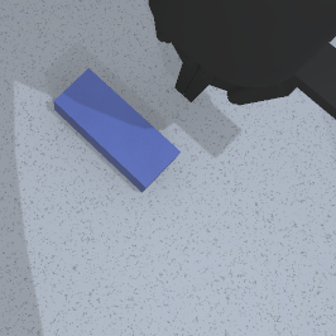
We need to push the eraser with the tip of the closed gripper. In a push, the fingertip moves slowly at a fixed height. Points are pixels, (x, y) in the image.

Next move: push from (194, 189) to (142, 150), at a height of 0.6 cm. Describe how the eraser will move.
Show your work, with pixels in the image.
In the image, it goes mostly left.
The center of mass is at (115, 130).
The push's line passes through the center of mass.
Pushing left, through the center of mass, slides it with almost no turn.
Answer: It slides along with almost no turn.
